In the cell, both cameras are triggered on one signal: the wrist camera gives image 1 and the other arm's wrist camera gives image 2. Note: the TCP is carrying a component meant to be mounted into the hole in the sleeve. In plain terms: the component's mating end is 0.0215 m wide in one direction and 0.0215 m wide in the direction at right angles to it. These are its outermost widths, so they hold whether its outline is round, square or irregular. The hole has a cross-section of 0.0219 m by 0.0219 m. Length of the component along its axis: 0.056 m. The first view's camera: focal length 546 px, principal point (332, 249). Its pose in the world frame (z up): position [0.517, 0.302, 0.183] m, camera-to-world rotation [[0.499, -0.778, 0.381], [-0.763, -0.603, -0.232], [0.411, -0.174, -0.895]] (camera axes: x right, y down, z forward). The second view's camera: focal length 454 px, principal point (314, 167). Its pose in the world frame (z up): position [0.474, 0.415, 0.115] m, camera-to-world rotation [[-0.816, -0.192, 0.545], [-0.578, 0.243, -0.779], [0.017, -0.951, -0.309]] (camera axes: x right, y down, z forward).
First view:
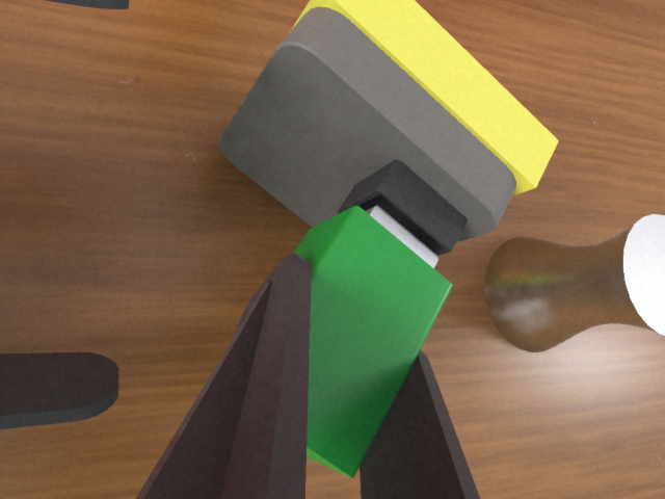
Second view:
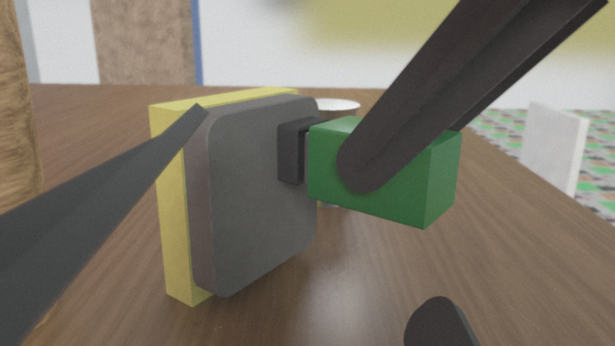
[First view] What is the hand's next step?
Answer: It's lined up and straight, so slide it straight in.

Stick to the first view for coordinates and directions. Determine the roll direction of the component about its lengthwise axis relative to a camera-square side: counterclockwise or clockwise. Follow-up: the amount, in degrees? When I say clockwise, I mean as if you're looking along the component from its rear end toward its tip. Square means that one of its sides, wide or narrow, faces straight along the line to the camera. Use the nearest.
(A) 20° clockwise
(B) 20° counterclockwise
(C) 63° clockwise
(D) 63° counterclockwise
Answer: A

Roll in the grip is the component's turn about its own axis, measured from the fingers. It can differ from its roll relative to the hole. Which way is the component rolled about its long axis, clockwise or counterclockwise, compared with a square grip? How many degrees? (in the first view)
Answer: 0°
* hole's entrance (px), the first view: (390, 231)
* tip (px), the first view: (387, 238)
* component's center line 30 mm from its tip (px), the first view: (330, 333)
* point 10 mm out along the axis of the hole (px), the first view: (373, 261)
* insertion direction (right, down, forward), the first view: [0.50, -0.78, 0.38]
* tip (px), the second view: (318, 152)
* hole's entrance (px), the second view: (314, 151)
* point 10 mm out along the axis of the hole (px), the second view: (333, 155)
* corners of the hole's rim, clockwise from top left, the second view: (299, 131), (328, 122), (327, 169), (298, 181)
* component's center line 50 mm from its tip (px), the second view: (428, 175)
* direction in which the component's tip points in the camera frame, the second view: [-0.82, -0.19, 0.55]
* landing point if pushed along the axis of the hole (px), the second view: (314, 151)
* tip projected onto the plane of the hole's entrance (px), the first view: (391, 231)

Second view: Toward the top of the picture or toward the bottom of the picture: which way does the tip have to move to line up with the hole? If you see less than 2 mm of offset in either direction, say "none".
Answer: none
